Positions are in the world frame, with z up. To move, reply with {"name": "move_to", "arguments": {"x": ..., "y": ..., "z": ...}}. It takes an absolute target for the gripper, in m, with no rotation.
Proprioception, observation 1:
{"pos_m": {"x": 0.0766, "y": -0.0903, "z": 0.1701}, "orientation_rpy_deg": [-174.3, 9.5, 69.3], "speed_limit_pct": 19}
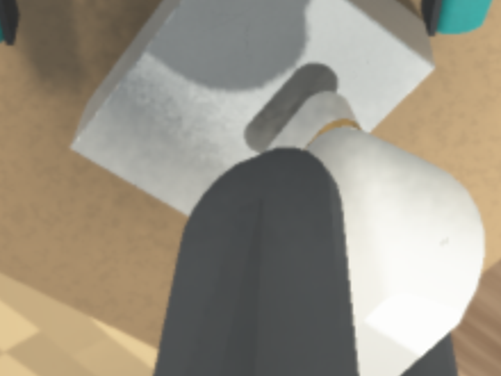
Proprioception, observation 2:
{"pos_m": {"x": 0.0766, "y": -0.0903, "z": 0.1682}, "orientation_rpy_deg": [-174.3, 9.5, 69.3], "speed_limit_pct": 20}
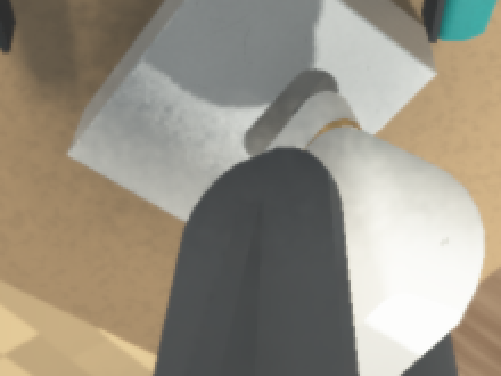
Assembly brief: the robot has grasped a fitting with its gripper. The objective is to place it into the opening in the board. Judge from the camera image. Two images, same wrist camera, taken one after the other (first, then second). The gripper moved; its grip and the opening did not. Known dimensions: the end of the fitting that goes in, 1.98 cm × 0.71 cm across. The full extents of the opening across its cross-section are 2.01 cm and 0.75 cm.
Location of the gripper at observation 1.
{"x": 0.0766, "y": -0.0903, "z": 0.1701}
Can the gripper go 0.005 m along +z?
{"name": "move_to", "arguments": {"x": 0.0766, "y": -0.0903, "z": 0.1732}}
